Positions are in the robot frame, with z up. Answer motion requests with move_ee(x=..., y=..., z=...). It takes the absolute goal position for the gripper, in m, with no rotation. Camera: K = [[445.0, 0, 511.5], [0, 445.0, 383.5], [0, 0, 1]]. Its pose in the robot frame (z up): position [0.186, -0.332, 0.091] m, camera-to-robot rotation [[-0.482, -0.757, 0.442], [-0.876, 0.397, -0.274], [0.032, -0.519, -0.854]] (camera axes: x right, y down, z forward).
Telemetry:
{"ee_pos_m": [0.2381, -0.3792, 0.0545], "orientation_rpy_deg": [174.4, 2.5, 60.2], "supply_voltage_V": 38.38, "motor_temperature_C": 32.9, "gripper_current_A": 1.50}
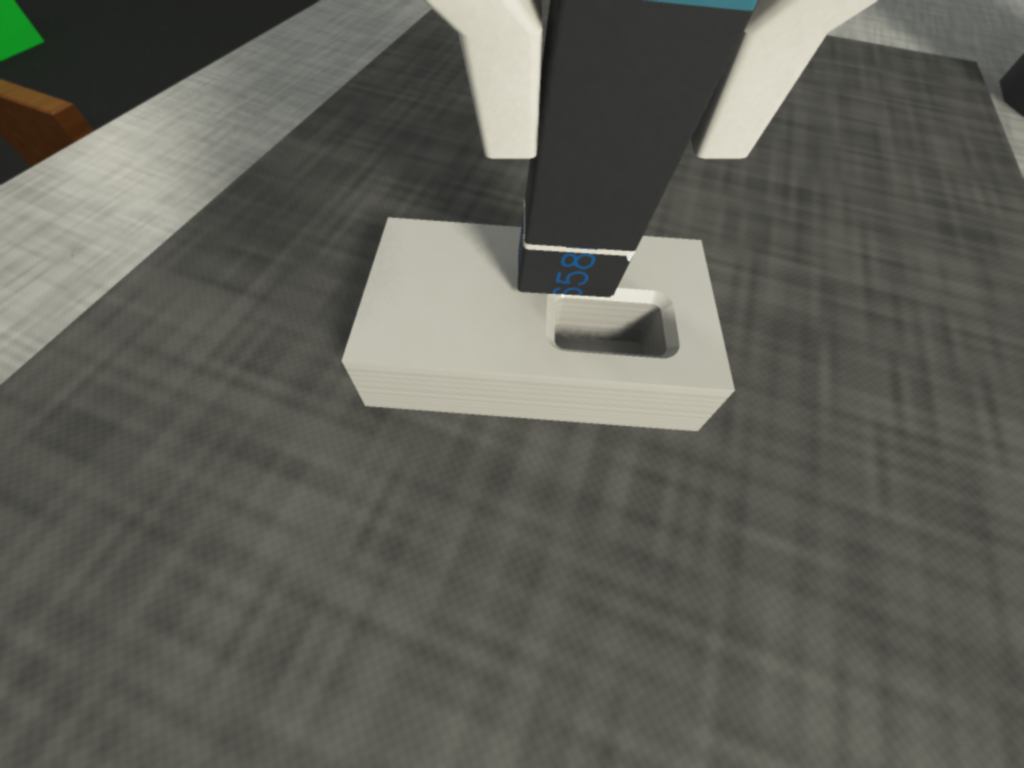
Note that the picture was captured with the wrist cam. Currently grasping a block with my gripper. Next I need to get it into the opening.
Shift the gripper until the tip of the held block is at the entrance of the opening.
move_ee(x=0.2239, y=-0.3821, z=0.0522)
